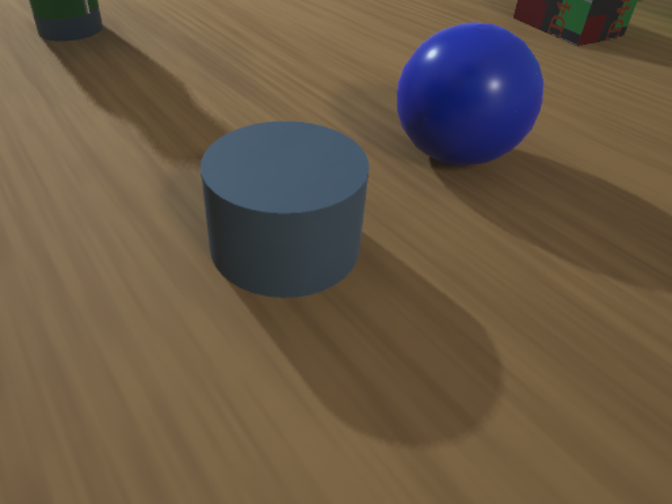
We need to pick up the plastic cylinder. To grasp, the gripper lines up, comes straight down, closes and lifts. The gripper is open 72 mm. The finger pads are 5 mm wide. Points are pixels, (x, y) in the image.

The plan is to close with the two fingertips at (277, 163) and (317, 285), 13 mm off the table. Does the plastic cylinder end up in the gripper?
Yes.
